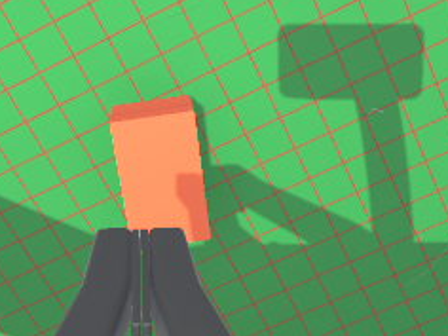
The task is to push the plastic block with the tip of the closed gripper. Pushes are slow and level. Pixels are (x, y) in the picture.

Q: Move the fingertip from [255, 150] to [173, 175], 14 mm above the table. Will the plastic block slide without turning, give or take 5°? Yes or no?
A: Yes
